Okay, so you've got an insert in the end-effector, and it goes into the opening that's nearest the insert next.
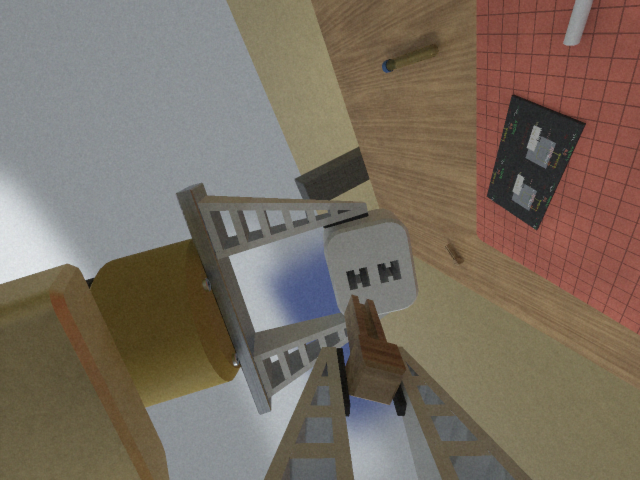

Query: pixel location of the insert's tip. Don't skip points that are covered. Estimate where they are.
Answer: (358, 307)

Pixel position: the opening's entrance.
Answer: (358, 278)

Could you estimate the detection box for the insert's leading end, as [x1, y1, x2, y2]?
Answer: [344, 295, 373, 319]

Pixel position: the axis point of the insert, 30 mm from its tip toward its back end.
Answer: (372, 365)

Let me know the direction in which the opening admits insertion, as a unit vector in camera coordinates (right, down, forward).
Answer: [-0.01, -0.31, 0.95]

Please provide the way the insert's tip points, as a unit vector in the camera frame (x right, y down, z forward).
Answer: [-0.01, -0.31, 0.95]

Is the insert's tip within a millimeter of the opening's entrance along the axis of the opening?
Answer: No

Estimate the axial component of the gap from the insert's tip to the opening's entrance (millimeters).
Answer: 27.1 mm

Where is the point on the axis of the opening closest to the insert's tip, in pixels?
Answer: (367, 311)

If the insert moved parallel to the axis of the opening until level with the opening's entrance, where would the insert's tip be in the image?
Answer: (350, 275)

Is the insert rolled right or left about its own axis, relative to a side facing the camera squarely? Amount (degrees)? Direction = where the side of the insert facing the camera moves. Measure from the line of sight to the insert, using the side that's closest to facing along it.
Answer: Right, 32 degrees

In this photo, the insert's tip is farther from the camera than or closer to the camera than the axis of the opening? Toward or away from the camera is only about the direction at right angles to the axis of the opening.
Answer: Closer

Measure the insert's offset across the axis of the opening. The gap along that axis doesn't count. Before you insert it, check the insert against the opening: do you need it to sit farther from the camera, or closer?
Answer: Farther

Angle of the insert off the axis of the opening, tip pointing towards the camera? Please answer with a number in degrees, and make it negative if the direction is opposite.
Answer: 0

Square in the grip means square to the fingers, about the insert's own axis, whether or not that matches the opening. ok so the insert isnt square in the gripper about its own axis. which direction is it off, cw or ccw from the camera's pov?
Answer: cw

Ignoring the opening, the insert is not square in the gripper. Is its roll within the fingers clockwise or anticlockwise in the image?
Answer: Clockwise

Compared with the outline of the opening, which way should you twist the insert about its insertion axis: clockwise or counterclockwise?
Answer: Twist it counterclockwise.

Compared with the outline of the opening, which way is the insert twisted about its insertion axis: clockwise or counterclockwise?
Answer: It's twisted clockwise.

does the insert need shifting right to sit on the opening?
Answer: yes

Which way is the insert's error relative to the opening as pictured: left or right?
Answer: Left
